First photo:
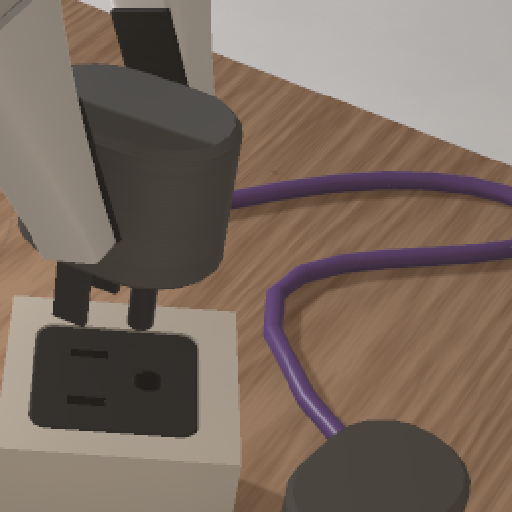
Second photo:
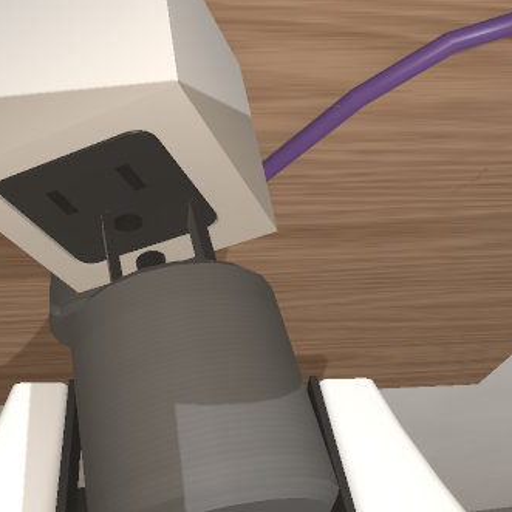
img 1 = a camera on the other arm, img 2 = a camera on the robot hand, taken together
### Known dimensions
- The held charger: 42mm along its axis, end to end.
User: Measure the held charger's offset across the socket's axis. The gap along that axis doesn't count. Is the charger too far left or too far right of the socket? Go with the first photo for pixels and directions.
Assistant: left
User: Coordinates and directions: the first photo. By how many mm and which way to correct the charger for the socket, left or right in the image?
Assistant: 1.9 mm right
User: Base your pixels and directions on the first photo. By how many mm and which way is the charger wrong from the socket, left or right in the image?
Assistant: 1.9 mm left
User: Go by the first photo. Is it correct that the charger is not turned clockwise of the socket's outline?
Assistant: No
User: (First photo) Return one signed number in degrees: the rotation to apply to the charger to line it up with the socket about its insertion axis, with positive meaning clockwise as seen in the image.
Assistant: -27
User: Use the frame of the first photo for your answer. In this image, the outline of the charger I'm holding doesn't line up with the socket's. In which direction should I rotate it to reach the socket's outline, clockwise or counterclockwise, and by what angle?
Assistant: Counterclockwise, 27°.
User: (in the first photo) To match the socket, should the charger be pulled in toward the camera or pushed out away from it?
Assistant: Pulled in
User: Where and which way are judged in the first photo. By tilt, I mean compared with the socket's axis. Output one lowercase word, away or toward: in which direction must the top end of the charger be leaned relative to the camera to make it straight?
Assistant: toward
